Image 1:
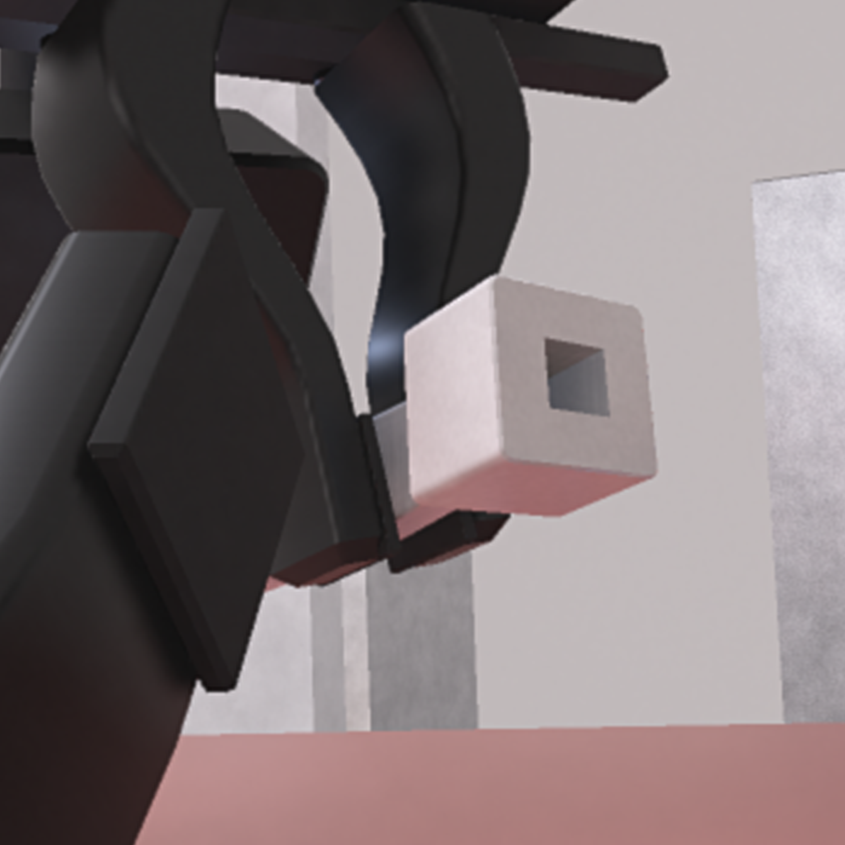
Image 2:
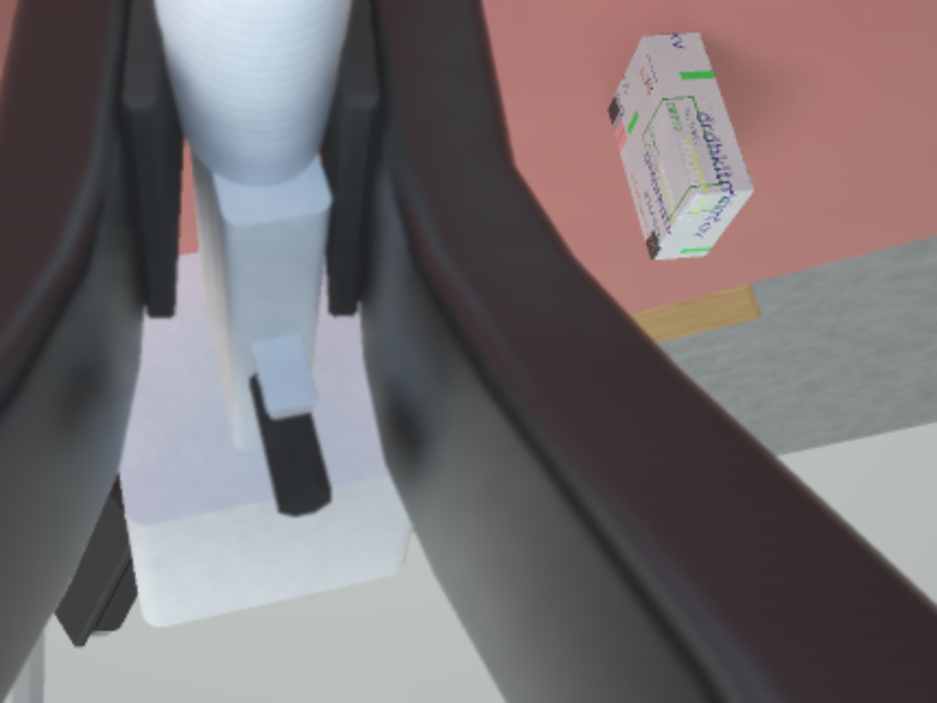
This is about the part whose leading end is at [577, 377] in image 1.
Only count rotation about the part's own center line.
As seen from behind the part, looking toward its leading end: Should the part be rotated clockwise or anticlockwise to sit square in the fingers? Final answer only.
Clockwise
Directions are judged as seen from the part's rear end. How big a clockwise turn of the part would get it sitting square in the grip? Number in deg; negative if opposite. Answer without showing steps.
11.4
